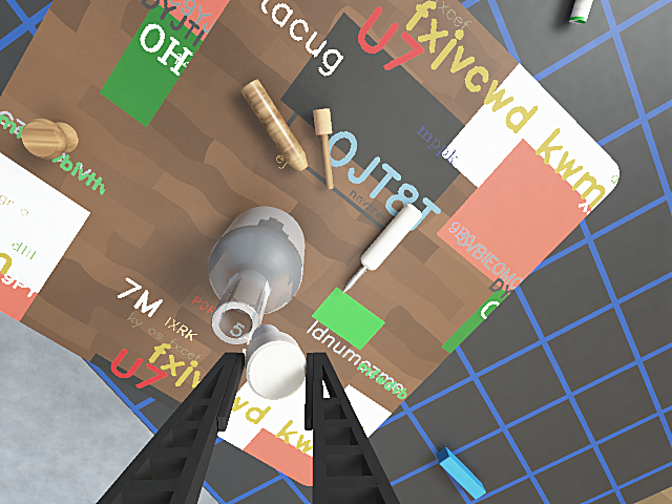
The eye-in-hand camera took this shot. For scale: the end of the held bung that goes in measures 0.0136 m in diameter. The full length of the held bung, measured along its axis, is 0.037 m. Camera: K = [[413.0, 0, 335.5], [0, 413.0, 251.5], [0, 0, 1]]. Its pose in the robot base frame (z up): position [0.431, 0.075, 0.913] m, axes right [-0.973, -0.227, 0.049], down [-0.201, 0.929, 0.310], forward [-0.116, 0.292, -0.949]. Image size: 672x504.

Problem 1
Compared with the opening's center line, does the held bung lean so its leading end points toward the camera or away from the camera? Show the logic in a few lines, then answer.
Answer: Leading end at (266, 338)
30 mm back along its center line: (274, 364)
If it were straight, that would be at (256, 385)
The difference has a component of 22.4 px toward the camera
At about 2.64 px/mm, that's 22.4 / 2.64 = 8.5 mm
Its rear end leans asin(8.5 / 30) = 16° that way, so its leading end points away from the camera
So: away

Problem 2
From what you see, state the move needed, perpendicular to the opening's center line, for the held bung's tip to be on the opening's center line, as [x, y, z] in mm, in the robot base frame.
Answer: [13.7, 1.2, 0.0]

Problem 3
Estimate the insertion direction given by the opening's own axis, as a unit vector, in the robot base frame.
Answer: [0.00, 0.00, -1.00]

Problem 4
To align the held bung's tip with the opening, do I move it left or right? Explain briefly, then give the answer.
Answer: Leading end at (266, 338), opening at (235, 323)
Gap along the axis ≈ 9.6 mm
Pushed straight in, it lands at (268, 327)
Its miss has a component of 32.8 px right
Scale that way ≈ 2.42 px/mm
Offset = 32.8 / 2.42 = 13.6 mm
So: left

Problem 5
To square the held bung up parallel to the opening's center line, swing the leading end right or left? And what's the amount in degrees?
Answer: right, 7°

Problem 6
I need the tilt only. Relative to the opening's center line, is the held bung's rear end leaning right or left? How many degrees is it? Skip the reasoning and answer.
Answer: right, 7°

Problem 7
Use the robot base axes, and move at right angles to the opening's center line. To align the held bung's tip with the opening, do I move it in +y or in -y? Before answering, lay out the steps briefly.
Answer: Move right ≈ -13.6 mm, along [-1.00, 0.09, 0.00]
Move away from the camera ≈ 2.4 mm, along [0.09, 1.00, 0.00]
y: -13.6 × 0.09 + 2.4 × 1.0 = 1.2 mm
So: +y
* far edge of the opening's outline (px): (231, 337)
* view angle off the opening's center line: 30°
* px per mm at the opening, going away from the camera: 2.1
